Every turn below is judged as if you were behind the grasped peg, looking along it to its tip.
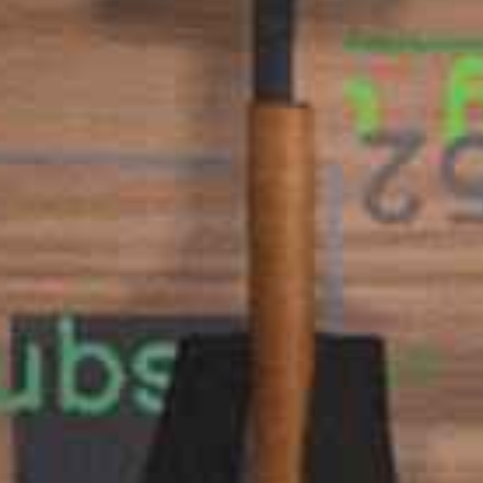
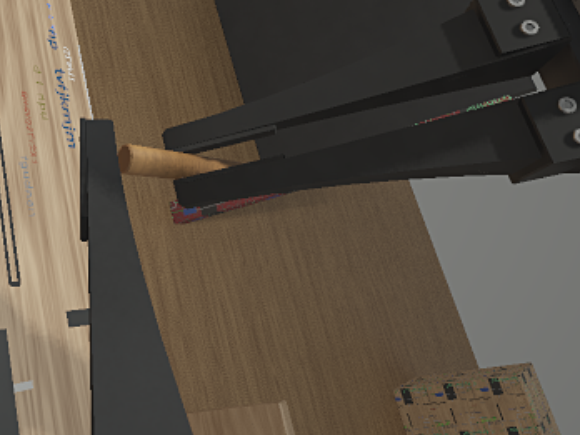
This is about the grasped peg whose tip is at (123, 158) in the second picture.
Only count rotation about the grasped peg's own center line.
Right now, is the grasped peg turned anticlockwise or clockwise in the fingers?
anticlockwise
